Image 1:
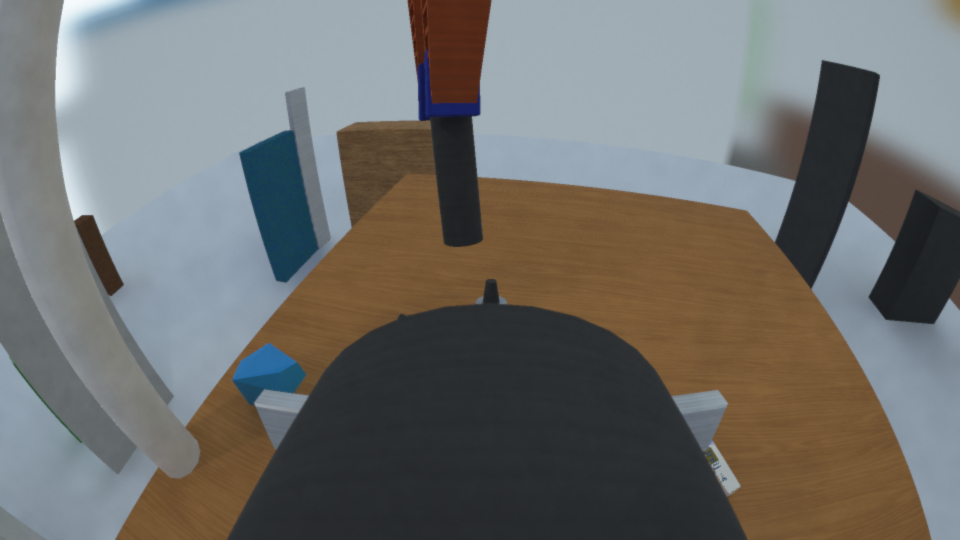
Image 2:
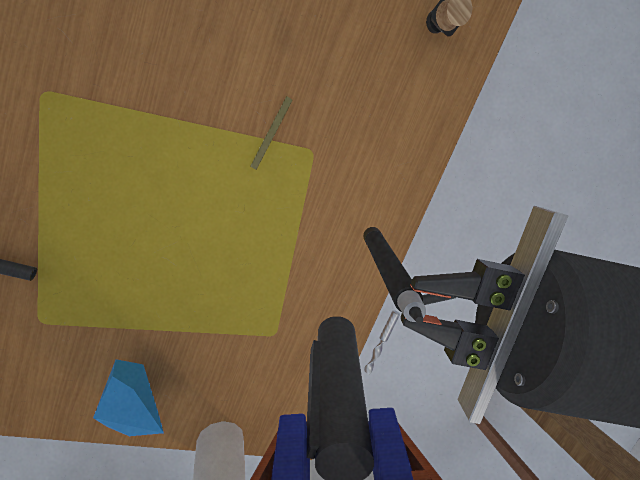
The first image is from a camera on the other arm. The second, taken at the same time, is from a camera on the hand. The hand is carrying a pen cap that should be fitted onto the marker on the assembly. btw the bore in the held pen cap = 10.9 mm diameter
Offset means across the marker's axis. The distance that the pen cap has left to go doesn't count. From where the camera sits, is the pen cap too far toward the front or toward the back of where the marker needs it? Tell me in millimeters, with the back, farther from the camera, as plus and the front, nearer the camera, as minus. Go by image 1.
+32.0 mm
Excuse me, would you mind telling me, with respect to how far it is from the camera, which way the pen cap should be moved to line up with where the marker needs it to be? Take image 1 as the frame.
Nearer the camera
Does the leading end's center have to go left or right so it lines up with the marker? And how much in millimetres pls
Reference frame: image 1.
8.7 mm right
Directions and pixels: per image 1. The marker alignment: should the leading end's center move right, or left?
Right
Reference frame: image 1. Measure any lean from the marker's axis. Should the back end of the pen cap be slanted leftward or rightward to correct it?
It should be slanted rightward.
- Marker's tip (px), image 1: (491, 280)
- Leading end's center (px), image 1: (463, 241)
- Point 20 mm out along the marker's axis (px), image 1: (490, 212)
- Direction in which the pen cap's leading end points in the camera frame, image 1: [0.09, 0.93, 0.35]
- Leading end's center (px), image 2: (336, 331)
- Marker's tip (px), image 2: (419, 320)
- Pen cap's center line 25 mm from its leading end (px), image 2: (339, 378)
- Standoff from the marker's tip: 2.8 mm
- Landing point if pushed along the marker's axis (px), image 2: (336, 328)
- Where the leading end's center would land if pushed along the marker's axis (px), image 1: (463, 248)
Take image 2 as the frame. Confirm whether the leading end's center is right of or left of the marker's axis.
Left
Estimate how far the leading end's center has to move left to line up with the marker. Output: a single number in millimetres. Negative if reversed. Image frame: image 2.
-32.3
